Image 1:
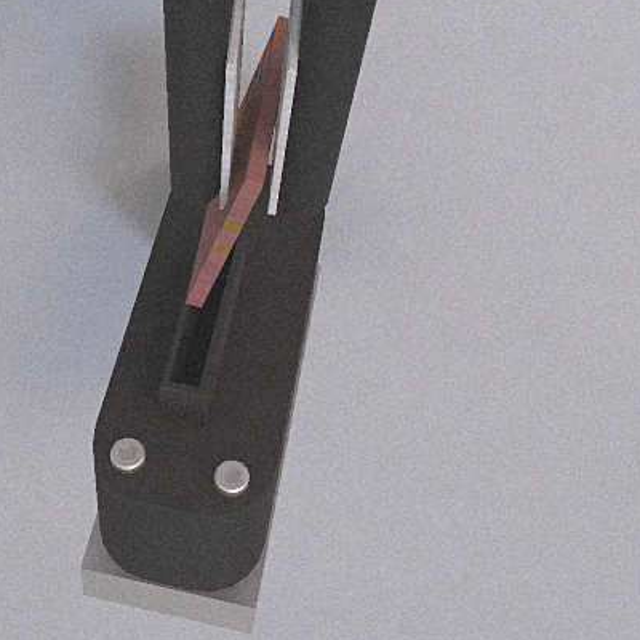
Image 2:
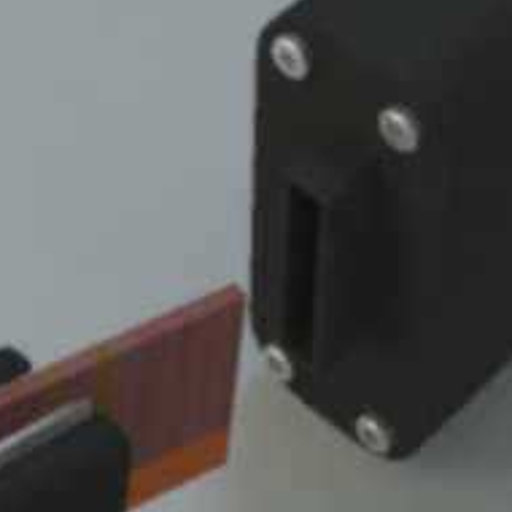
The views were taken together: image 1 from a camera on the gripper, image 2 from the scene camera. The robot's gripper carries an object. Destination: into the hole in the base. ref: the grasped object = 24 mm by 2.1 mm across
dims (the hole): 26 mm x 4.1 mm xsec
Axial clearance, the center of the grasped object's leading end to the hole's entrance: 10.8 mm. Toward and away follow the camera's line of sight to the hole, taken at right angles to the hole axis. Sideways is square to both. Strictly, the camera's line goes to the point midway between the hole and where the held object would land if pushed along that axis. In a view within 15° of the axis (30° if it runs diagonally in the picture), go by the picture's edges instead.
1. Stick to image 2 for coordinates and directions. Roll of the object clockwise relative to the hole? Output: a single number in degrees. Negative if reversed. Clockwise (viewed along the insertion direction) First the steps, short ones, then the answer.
Across its leading end, its midline runs from (226, 367) to (238, 380)
Matched to the hole, that would run from (226, 367) to (238, 381)
So it's rolled about 2° counterclockwise
Answer: -2
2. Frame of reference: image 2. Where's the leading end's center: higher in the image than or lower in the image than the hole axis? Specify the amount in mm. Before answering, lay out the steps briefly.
Leading end at (232, 374), hole at (300, 276)
Gap along the axis ≈ 10.8 mm
Pushed straight in, it lands at (304, 310)
Its miss has a component of 28.4 px down in the image
Scale that way ≈ 9.96 px/mm
Offset = 28.4 / 9.96 = 2.9 mm
Answer: 2.9 mm lower
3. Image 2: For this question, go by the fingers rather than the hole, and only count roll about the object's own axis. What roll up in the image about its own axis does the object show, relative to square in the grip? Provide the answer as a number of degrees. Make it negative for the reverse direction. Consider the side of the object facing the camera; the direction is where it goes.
-5
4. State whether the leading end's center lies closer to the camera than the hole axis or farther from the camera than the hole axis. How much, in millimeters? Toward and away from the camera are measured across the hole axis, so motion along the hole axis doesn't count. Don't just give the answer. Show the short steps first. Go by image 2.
Image 2: leading end at (232, 374), hole at (300, 276)
Image 1: leading end at (210, 227), hole at (205, 303)
Let g be the gap along the axis, d the offset away from image 2's camera, and s the offset downward in image 2
s ≈ 2.8 mm
In image 2 it looks 11.4 mm out along the axis: 0.88 g + 0.48 d = 11.4
In image 1 it looks 0.2 mm across the axis (right is positive): 0.6 d - 0.8 s = 0.2
Solving: g = 10.7 mm, d = 4.1 mm
Answer: 4.1 mm farther
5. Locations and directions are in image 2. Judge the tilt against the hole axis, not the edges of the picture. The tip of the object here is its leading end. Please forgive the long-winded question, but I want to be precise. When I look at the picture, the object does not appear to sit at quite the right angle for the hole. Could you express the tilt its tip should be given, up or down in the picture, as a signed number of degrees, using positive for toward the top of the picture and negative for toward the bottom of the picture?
+14°
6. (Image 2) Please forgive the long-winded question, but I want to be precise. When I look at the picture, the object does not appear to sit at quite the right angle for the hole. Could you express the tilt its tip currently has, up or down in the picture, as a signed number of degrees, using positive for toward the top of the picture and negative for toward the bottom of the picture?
-14°
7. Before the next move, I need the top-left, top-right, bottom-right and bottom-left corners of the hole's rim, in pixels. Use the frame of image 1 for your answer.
(211, 228), (238, 234), (199, 387), (168, 381)
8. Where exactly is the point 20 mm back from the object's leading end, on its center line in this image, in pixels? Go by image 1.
(246, 150)
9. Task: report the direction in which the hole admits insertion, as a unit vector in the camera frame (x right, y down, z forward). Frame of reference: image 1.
[-0.04, 0.70, 0.71]
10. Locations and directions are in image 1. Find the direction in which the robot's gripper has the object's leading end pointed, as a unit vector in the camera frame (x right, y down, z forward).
[-0.23, 0.56, 0.80]
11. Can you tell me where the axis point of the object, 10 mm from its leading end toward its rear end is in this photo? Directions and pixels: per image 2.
(148, 413)
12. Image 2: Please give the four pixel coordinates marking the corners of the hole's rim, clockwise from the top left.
(289, 181), (320, 203), (311, 366), (282, 344)
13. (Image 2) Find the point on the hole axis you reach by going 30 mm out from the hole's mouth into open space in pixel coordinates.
(88, 459)
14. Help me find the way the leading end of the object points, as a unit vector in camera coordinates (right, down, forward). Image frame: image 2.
[0.81, -0.28, 0.52]
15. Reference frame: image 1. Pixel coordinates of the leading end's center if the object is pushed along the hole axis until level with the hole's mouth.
(208, 274)
